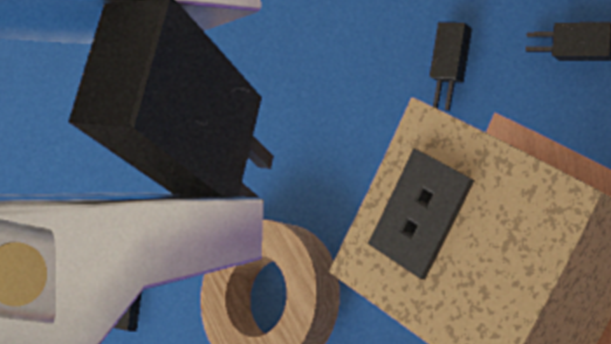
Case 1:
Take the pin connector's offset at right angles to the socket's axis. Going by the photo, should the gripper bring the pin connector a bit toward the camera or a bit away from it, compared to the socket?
A bit away from the camera, 3.5 mm.
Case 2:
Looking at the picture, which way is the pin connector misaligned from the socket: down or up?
Down
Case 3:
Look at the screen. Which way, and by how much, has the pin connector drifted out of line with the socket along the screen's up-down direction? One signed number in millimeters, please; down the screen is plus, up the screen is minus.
+1.3 mm
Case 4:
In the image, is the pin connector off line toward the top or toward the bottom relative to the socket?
Toward the bottom
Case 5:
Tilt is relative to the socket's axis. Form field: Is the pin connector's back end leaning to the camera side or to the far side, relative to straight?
The back end leans 17.3° to the camera side.
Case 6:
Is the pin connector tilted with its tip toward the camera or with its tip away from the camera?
It's tilted 17.3° with its tip away from the camera.
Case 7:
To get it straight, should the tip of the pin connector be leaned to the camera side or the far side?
Lean it 17.3° to the camera side.
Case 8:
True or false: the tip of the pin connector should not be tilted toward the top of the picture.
False
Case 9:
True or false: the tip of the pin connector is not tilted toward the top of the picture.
True
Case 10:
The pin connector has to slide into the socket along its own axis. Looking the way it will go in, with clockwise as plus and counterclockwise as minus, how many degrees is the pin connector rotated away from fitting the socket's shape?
-23.1°
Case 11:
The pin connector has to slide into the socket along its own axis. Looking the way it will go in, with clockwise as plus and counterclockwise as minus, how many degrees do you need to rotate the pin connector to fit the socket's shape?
+23.1°
